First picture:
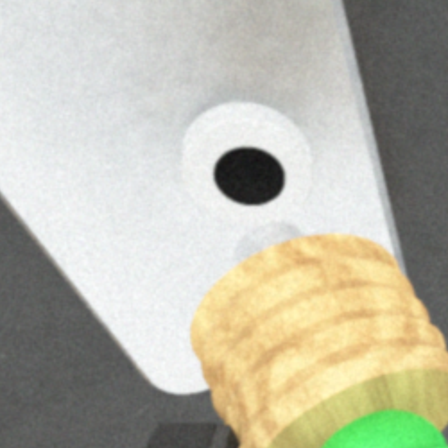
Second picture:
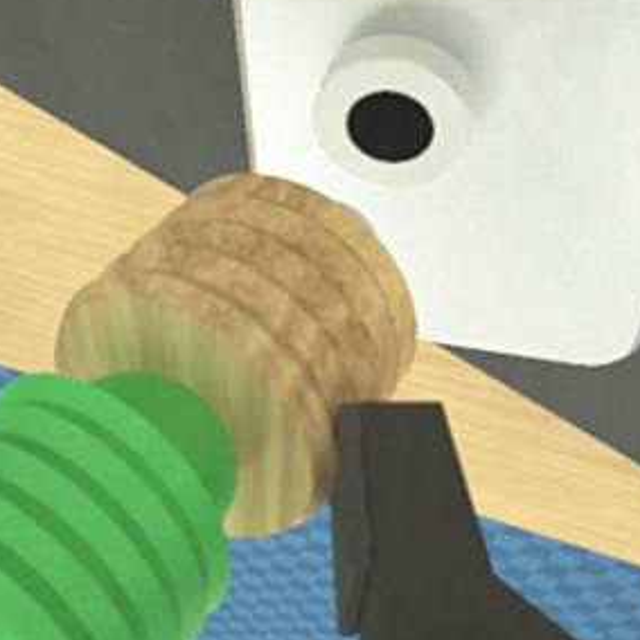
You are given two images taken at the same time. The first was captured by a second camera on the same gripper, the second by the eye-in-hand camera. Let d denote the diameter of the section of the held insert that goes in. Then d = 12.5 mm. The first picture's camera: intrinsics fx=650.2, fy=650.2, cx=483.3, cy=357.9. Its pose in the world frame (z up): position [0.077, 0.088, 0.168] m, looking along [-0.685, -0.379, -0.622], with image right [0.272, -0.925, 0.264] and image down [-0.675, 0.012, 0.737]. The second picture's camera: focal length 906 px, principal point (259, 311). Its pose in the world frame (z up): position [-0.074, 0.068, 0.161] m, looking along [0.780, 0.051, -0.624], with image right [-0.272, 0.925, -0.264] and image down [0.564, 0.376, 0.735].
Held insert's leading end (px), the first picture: (271, 250)
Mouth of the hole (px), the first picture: (250, 177)
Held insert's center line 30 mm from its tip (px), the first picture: (344, 396)
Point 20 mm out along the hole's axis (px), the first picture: (255, 245)
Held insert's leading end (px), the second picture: (336, 240)
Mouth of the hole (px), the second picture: (389, 128)
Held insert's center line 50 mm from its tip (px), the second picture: (97, 516)
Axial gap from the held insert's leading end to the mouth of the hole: 22.9 mm
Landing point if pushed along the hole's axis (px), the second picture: (370, 130)
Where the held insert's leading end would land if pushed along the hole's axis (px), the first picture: (263, 171)
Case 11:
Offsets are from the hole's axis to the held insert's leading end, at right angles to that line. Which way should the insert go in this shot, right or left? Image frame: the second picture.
It should go right.
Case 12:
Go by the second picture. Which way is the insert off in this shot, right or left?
It's off to the left.
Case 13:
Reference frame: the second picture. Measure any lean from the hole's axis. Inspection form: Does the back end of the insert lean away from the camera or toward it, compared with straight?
The back end leans 8° toward the camera.
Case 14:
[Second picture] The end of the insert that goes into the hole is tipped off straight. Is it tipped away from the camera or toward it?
away
